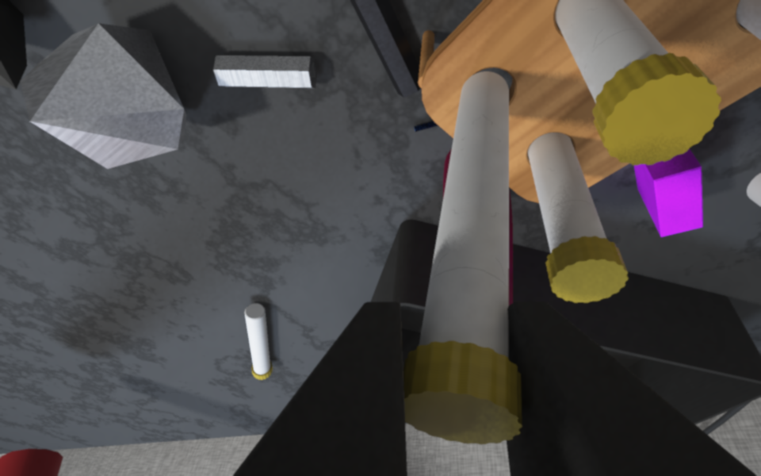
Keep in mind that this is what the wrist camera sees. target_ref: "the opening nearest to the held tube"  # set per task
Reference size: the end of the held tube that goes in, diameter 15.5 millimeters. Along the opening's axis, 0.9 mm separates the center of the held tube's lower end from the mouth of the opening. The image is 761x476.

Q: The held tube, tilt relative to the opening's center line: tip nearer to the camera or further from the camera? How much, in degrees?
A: 2 degrees further

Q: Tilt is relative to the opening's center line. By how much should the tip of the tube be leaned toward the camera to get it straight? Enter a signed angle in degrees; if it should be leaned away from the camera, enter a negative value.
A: 2°

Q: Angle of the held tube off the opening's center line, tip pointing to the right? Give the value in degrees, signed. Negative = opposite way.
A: 6

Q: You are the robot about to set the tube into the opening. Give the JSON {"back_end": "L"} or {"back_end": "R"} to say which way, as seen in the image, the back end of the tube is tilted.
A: {"back_end": "L"}
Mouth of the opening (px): [490, 92]
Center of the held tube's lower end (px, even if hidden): [484, 93]
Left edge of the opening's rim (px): [465, 97]
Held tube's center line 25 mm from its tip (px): [481, 133]
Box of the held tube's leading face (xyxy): [463, 72, 506, 112]
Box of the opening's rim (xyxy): [465, 68, 514, 113]
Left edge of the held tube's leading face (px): [463, 96]
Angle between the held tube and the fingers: 11 degrees
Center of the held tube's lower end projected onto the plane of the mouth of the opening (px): [484, 91]
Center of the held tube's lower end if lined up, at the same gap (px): [490, 93]
